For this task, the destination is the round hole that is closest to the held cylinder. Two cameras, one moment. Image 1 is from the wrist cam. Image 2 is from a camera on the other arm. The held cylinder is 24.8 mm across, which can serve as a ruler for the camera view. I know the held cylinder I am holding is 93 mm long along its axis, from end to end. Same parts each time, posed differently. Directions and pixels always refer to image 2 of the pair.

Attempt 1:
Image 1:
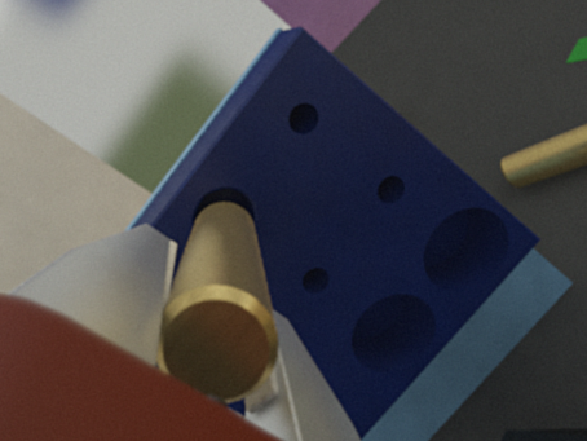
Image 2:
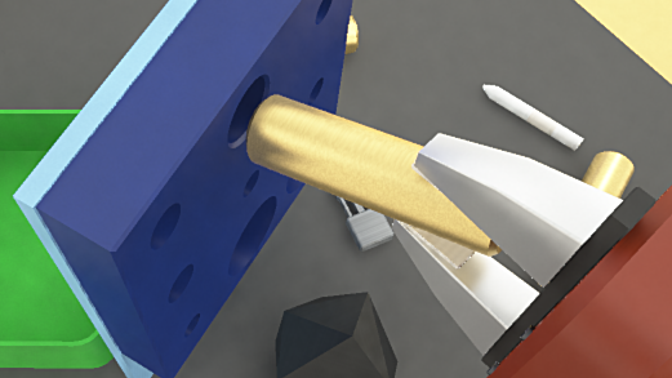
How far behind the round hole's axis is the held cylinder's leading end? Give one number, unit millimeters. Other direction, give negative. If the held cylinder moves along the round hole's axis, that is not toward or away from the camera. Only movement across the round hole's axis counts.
-1.3

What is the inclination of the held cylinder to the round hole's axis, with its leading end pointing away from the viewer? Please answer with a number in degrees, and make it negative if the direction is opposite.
11

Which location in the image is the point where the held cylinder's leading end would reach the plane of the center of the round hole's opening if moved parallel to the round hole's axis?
x=244, y=118

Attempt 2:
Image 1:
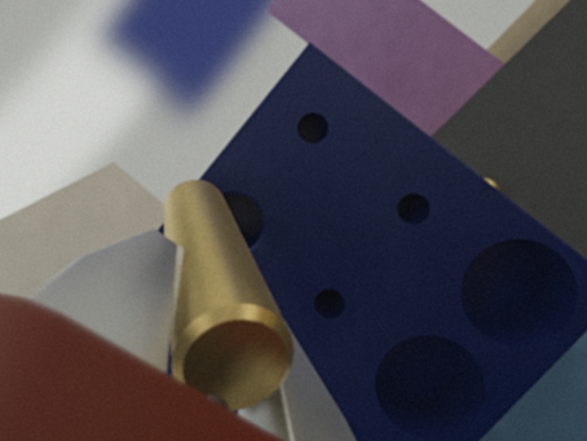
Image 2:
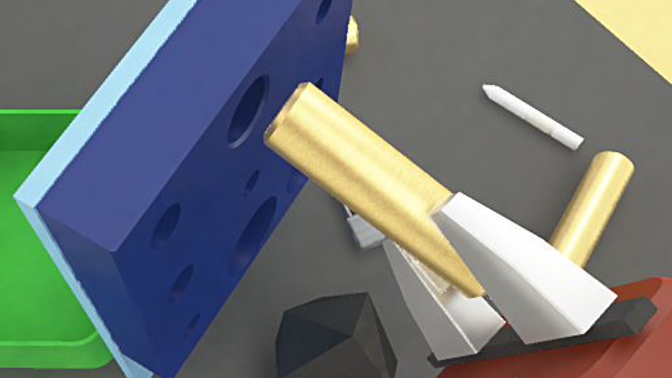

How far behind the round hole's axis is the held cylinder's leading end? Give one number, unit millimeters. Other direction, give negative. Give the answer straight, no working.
-15.7

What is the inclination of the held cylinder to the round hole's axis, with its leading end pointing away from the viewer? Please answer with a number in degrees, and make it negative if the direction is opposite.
-17

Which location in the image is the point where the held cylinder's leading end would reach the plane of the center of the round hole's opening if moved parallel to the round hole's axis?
x=244, y=89
